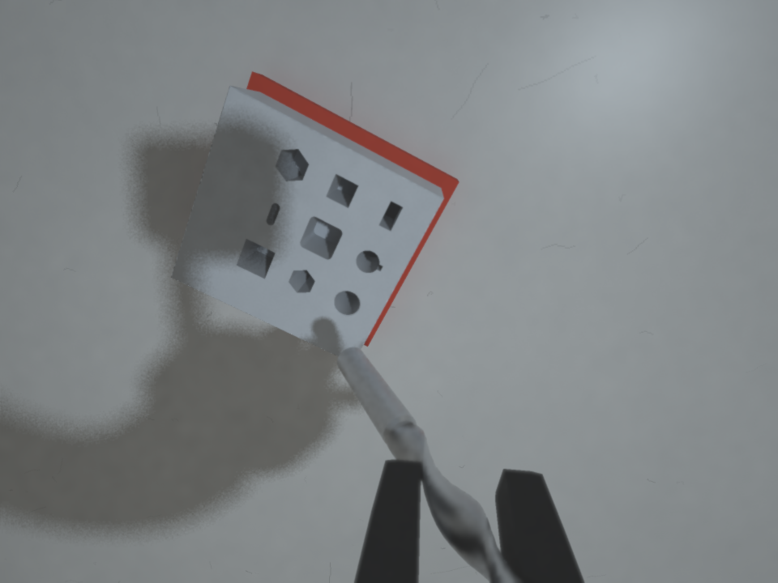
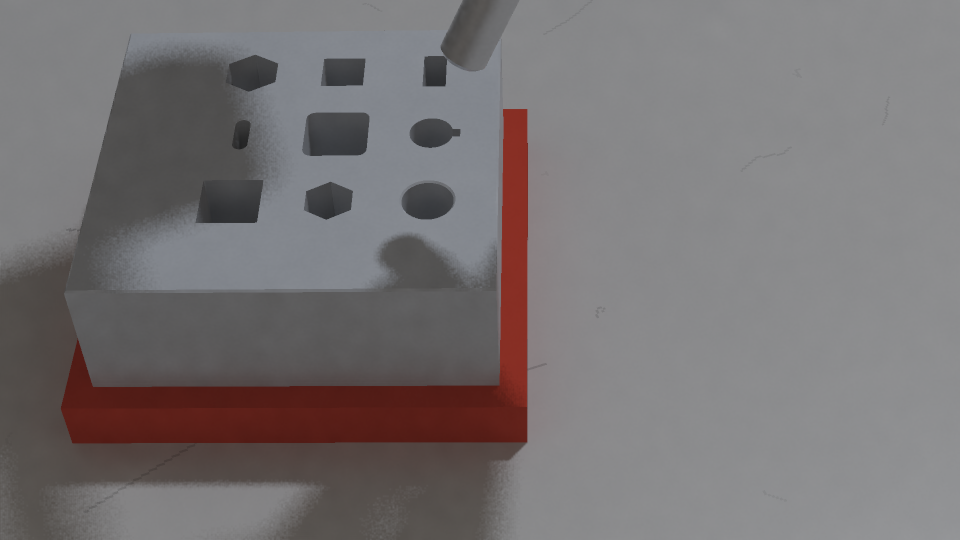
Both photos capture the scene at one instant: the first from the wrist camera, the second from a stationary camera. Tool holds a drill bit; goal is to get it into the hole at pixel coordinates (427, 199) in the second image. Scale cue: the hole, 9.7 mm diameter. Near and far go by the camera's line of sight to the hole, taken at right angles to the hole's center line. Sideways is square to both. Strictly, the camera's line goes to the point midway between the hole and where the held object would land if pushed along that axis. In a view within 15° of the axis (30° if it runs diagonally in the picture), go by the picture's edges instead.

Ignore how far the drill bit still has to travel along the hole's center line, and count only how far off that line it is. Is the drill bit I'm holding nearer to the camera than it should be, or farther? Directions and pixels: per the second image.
It's nearer than it should be.

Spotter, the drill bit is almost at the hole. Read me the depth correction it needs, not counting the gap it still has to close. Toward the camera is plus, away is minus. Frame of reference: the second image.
-0.7 mm

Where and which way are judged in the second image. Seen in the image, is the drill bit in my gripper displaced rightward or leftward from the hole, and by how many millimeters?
Rightward, 7.5 mm

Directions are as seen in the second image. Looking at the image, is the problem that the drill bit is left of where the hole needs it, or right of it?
It's right of it.

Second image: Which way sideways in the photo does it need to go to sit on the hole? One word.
left

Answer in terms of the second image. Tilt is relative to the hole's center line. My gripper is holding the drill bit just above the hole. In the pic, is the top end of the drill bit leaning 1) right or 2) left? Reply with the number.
1

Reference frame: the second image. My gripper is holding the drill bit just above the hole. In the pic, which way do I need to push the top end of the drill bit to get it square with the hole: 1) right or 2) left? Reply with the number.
2

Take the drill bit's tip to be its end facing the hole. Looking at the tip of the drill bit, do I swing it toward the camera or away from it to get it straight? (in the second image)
Away

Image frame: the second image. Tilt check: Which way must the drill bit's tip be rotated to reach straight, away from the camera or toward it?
The tip must be rotated 11° away from the camera.

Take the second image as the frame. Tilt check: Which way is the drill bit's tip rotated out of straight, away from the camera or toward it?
The tip is rotated 11° toward the camera.
